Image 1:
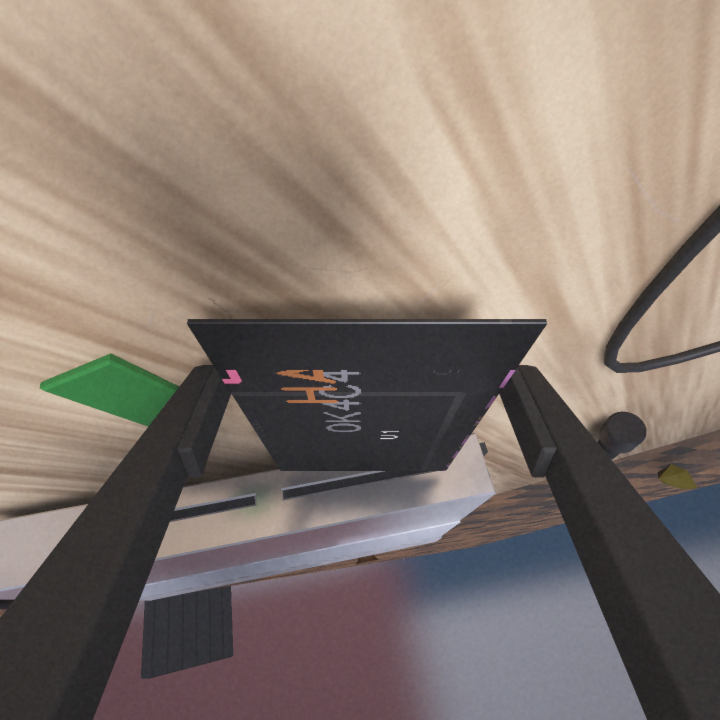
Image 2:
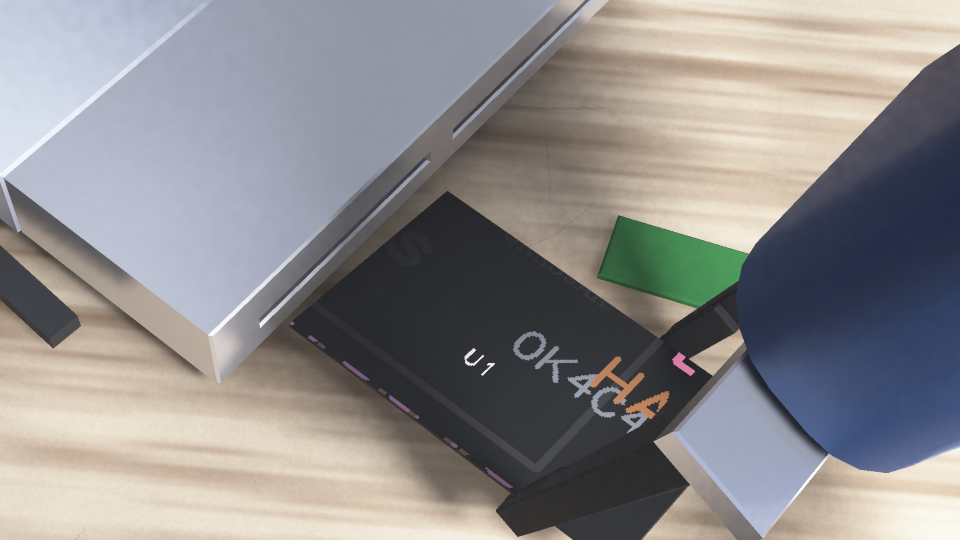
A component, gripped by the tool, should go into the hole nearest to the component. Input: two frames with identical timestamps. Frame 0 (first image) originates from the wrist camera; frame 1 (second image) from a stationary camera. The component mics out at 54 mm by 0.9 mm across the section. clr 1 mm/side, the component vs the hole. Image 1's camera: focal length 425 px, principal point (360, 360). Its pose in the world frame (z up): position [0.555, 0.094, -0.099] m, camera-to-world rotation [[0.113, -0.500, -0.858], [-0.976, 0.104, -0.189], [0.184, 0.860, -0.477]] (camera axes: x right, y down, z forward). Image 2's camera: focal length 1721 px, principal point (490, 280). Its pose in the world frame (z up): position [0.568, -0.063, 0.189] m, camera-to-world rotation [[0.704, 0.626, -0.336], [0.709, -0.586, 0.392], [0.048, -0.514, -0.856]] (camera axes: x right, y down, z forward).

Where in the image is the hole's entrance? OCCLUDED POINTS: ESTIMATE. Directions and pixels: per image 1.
(365, 478)
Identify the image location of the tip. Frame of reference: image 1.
(363, 469)
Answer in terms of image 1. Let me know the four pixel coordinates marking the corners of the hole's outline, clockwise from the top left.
(282, 490), (443, 459), (446, 467), (283, 498)
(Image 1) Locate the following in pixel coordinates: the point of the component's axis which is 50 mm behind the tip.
(364, 411)
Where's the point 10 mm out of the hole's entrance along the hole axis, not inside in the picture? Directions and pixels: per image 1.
(365, 471)
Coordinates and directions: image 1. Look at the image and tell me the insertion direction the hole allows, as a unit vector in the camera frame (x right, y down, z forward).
[0.00, 0.49, 0.87]
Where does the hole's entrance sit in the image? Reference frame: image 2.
(347, 237)
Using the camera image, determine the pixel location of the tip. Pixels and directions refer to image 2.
(370, 255)
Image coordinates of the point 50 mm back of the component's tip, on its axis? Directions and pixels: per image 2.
(550, 385)
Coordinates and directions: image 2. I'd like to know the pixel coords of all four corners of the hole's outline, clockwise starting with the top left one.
(260, 318), (428, 154), (428, 161), (261, 324)
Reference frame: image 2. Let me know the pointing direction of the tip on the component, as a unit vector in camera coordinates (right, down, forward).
[-0.78, -0.55, 0.29]
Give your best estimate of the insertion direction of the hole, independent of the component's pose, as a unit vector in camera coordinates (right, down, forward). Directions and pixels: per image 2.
[-0.78, -0.55, 0.29]
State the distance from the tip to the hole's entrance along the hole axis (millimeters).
6.3 mm
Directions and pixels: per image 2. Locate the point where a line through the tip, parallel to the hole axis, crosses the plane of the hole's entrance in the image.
(349, 239)
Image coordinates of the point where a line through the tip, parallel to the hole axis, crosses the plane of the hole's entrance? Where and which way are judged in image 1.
(363, 474)
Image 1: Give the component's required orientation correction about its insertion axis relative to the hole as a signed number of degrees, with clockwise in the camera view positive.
-11°
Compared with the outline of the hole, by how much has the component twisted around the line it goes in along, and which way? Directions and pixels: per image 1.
Clockwise, 11°.
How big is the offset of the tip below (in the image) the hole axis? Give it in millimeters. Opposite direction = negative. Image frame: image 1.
-1.4
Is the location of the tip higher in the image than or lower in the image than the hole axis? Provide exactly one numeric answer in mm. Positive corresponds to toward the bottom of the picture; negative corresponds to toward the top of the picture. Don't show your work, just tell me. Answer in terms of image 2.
0.3
